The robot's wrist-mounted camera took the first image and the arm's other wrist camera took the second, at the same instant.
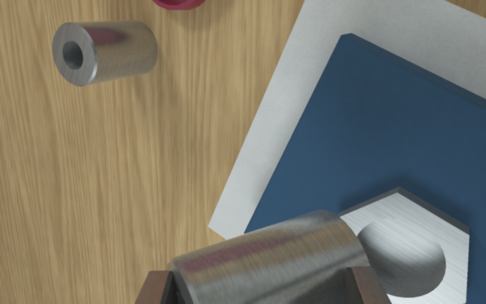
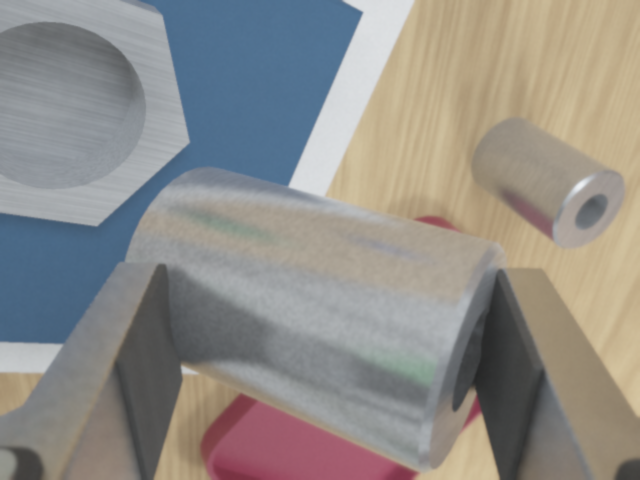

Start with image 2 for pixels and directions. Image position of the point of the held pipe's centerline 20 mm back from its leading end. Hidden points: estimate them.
(291, 296)

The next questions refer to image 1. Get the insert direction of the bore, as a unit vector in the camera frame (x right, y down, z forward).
[0.47, -0.29, 0.84]

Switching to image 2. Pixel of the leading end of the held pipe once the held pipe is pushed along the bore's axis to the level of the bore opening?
(146, 169)

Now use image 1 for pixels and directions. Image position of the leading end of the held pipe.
(334, 261)

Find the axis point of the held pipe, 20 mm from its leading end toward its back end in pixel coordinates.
(280, 283)

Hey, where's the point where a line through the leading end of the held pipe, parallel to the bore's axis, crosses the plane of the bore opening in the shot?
(360, 214)

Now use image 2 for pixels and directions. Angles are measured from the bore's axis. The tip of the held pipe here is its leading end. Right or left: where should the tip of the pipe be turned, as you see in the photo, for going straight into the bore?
right

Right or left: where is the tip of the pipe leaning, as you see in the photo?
left

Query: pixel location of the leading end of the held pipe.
(193, 261)

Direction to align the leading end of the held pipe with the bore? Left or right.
Left

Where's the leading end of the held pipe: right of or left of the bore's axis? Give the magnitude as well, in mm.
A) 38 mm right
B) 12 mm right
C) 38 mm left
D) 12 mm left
B

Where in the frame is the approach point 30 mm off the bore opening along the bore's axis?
(80, 183)

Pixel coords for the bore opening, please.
(57, 111)

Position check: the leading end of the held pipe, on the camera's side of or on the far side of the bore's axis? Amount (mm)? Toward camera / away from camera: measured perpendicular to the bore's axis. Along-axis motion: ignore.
18 mm to the far side

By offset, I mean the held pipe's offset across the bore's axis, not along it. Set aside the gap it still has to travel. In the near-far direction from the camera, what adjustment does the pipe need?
Move it nearer the camera.

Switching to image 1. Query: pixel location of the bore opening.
(397, 259)

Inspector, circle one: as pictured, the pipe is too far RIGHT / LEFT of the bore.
Left

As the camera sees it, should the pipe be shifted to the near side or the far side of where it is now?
the far side
